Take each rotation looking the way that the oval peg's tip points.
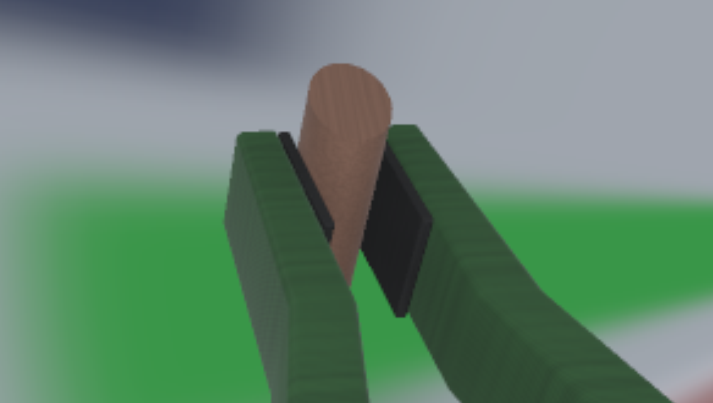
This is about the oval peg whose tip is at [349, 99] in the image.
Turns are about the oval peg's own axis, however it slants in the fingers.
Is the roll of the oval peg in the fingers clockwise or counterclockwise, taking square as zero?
counterclockwise

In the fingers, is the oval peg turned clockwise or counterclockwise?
counterclockwise
